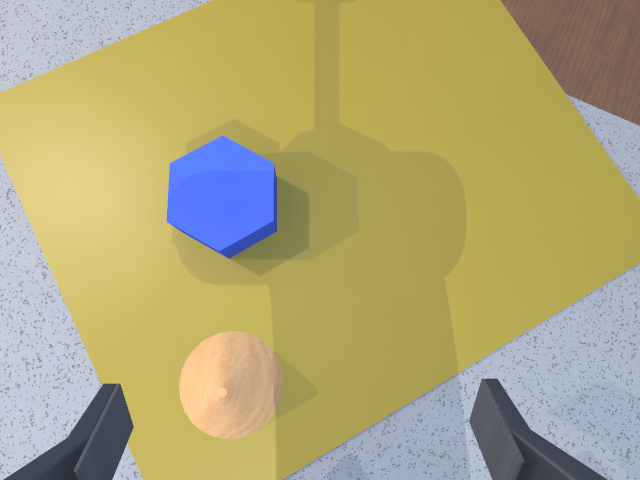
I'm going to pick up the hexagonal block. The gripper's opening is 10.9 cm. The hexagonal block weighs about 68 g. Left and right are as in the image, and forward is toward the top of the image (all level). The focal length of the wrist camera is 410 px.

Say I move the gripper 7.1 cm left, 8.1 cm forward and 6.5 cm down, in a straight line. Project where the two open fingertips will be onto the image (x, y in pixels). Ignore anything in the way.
[51, 206] and [272, 206]

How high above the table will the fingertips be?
4.0 cm

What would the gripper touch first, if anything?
Nothing
